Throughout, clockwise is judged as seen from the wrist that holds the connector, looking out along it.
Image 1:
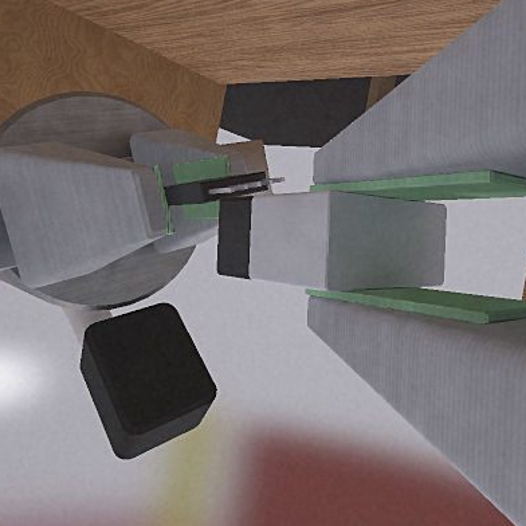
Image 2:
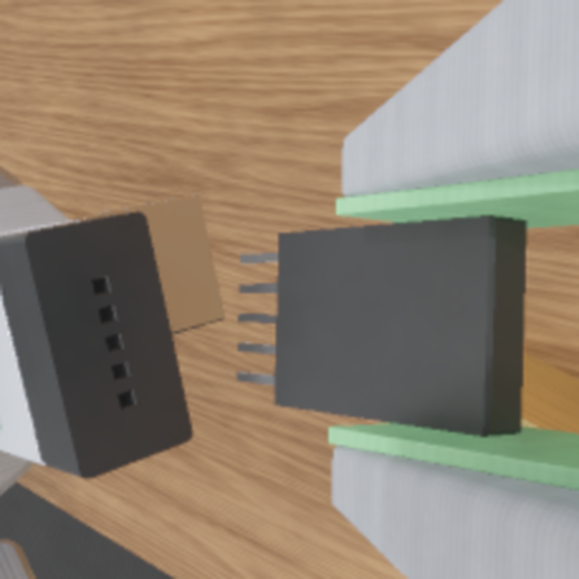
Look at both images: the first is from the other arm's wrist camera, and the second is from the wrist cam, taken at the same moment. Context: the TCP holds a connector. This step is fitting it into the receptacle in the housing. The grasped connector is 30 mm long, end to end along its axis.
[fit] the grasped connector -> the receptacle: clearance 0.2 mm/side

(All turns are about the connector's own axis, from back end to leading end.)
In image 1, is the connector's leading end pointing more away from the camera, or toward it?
toward

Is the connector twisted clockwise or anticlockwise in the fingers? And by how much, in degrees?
0 deg
